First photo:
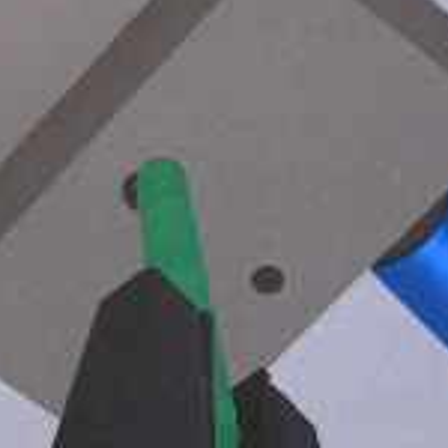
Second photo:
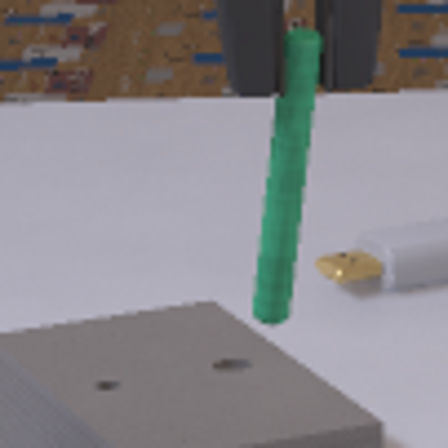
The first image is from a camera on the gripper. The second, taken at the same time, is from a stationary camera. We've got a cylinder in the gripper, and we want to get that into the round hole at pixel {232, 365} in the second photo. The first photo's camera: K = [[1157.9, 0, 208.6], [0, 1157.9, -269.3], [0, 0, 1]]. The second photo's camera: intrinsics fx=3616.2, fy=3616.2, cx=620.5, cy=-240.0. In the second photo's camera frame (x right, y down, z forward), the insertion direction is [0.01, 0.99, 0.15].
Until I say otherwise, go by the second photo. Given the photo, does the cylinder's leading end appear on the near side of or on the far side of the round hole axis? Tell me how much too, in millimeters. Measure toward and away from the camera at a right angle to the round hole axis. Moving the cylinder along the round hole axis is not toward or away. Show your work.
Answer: The second photo: tip at (270, 318), round hole at (232, 365)
The first photo: tip at (160, 178), round hole at (145, 191)
Let g be the gap along the axis, d the offset away from the second photo's camera, and s the offset to the right in the second photo
s ≈ 4.6 mm
In the second photo it looks 5.2 mm out along the axis: 0.95 g + 0.3 d = 5.2
In the first photo it looks 1.2 mm across the axis (right is positive): -0.83 d - 0.56 s = 1.2
Solving: g = 6.9 mm, d = -4.5 mm
So: Near side, 4.5 mm

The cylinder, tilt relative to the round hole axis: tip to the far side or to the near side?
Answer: Far side

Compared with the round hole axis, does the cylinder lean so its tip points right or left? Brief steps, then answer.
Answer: Tip at (270, 318)
30 mm back along its center line: (297, 84)
If it were straight, that would be at (263, 68)
The difference has a component of 33.0 px right
At about 8.71 px/mm, that's 33.0 / 8.71 = 3.8 mm
Its rear end leans asin(3.8 / 30) = 7° that way, so its tip points left
So: Left

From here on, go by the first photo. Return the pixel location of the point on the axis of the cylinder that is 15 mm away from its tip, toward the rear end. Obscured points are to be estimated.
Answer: (173, 262)

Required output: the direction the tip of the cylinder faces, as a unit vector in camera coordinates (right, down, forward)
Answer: [-0.11, -0.04, 0.99]

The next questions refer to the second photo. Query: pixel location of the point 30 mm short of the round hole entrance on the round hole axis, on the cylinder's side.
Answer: (224, 118)

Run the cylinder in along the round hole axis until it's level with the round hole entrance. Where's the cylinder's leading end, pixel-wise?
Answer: (272, 375)

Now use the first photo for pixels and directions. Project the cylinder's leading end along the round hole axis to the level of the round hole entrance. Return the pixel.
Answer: (163, 133)
